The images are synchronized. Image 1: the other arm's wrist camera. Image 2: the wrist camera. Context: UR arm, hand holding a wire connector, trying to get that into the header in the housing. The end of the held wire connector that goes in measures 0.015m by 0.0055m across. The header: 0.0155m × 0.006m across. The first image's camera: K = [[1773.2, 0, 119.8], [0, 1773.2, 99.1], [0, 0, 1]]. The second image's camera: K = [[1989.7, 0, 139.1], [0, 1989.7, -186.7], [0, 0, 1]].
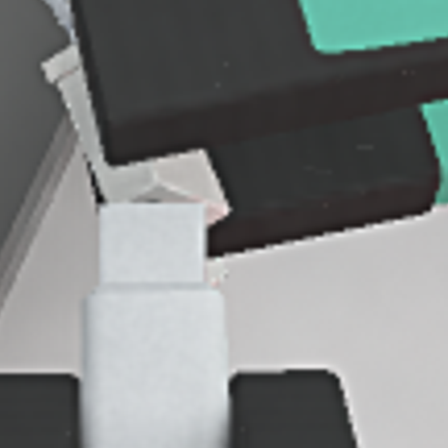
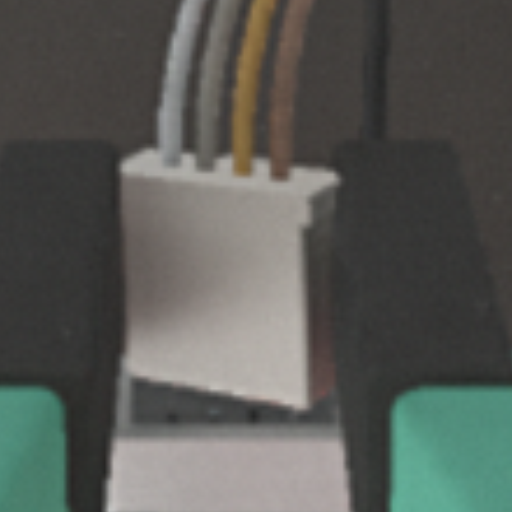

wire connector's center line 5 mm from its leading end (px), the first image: (152, 165)
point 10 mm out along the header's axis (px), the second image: (232, 289)
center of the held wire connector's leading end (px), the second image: (233, 379)
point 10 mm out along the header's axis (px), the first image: (151, 146)
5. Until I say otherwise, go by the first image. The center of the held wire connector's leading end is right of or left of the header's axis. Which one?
right
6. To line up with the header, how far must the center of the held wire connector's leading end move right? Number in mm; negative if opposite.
-1.8
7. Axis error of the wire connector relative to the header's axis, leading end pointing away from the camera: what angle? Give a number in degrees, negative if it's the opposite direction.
2
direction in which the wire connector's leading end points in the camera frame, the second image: [0.05, 0.99, 0.10]
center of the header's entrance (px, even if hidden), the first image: (152, 247)
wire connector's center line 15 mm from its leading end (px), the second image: (224, 177)
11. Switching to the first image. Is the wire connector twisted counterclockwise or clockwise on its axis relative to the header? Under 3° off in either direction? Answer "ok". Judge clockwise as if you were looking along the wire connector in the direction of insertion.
clockwise
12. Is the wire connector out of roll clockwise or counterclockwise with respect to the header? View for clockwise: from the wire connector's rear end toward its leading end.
clockwise
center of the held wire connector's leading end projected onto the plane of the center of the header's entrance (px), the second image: (234, 414)
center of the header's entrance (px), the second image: (233, 396)
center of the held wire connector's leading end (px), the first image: (172, 212)
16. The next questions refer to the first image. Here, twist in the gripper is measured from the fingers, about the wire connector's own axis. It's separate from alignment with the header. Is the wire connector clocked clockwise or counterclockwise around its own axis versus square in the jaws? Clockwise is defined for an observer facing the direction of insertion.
clockwise
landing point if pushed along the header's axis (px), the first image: (173, 247)
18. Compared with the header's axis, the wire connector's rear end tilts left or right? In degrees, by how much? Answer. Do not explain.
left, 20°
